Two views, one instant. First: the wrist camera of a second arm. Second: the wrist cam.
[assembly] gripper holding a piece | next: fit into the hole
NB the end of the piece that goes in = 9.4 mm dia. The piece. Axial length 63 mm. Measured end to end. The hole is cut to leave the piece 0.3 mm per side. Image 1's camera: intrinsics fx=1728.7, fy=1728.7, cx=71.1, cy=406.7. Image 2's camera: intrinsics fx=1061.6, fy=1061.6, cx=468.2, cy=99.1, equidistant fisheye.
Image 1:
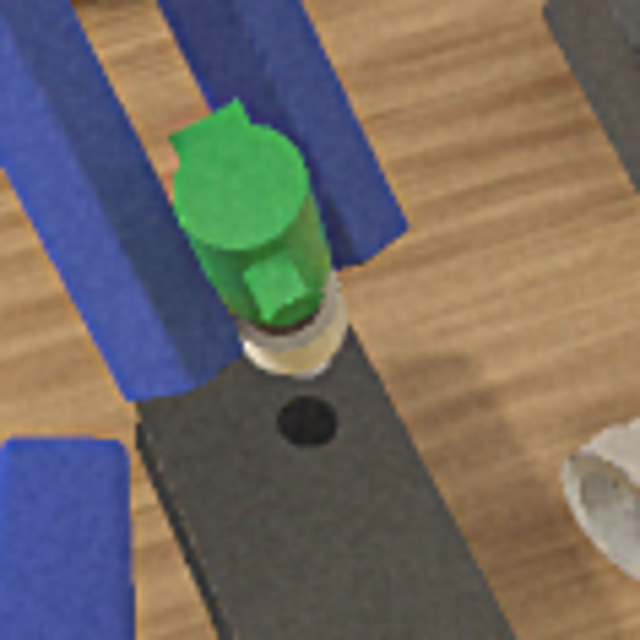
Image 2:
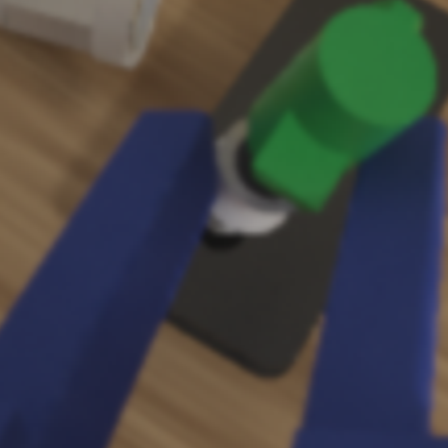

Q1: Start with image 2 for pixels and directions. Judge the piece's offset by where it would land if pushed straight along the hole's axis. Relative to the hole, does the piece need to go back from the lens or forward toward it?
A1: Back from the lens, 2.8 mm.

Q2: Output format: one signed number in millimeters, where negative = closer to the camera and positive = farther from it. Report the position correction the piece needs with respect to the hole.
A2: 2.8

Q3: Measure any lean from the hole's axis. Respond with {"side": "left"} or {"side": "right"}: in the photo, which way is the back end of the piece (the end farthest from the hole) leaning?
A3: {"side": "right"}

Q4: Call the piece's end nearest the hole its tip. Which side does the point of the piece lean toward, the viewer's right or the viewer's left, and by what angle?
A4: The viewer's left, 17°

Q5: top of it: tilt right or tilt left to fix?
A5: left
